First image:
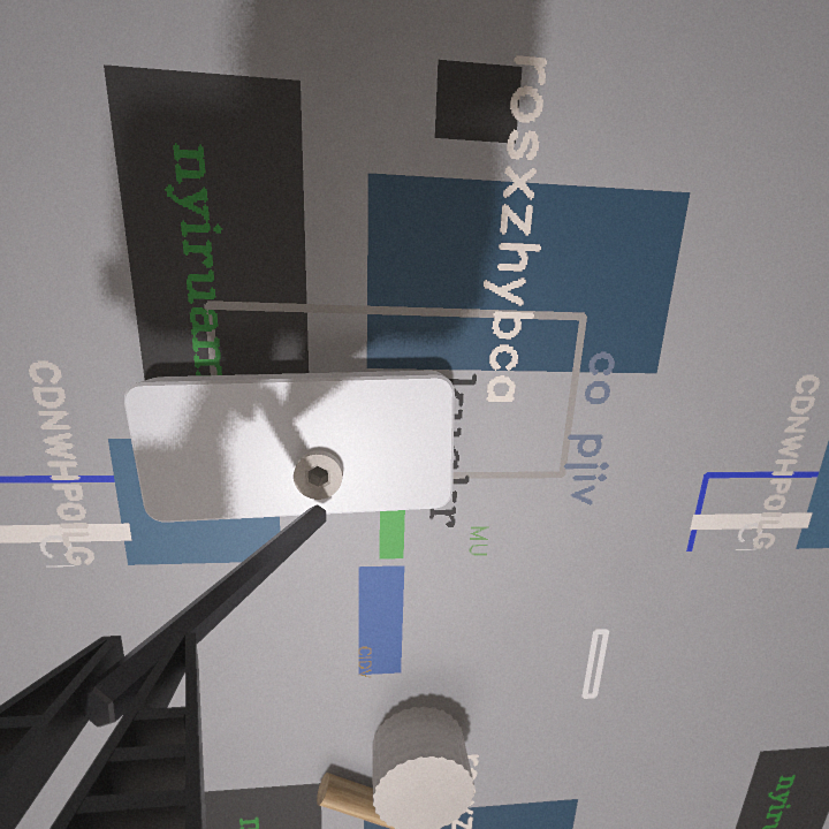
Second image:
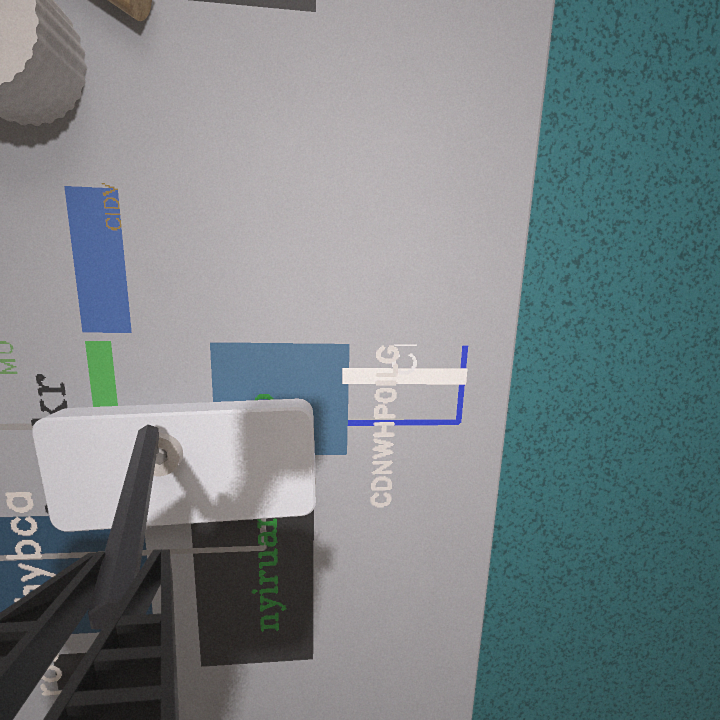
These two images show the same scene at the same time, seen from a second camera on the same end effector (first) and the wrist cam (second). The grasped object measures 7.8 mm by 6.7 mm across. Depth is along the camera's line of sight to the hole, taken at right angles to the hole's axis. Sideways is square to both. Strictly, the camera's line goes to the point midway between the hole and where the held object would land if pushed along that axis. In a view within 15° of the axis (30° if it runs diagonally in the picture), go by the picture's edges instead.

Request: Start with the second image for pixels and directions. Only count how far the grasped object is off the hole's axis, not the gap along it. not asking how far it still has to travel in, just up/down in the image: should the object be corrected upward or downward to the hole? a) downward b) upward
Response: a
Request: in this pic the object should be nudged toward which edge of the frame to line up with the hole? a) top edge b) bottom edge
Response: b
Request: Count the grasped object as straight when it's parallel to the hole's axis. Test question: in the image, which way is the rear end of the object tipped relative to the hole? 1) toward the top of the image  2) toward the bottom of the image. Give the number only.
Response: 2
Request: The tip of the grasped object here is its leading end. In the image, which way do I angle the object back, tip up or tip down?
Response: Tip down
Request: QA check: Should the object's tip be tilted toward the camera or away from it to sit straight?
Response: The tip should be tilted 11.6° toward the camera.
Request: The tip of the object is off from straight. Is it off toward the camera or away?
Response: away
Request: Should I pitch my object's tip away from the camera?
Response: No.
